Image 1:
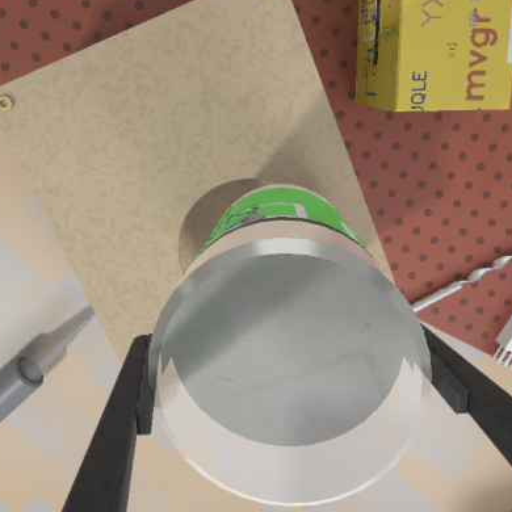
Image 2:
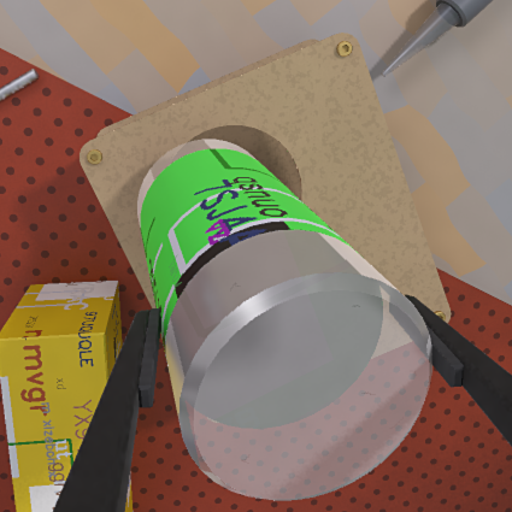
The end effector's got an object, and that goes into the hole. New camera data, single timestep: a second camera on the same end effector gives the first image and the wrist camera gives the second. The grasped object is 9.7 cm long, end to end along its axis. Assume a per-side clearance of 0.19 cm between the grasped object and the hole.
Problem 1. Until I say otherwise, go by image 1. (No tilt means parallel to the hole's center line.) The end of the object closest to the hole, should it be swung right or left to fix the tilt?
It should be swung left.
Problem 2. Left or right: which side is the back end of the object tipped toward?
Left
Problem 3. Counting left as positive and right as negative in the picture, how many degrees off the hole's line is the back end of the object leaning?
5°
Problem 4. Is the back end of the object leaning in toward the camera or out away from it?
toward
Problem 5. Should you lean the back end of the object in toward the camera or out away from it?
away
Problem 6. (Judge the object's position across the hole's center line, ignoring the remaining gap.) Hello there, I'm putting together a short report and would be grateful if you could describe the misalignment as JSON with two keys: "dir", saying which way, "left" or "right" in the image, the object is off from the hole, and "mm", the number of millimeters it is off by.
{"dir": "right", "mm": 10}
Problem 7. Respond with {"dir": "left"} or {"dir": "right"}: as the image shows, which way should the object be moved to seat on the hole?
{"dir": "left"}
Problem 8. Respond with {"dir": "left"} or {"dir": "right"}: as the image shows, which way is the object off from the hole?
{"dir": "right"}
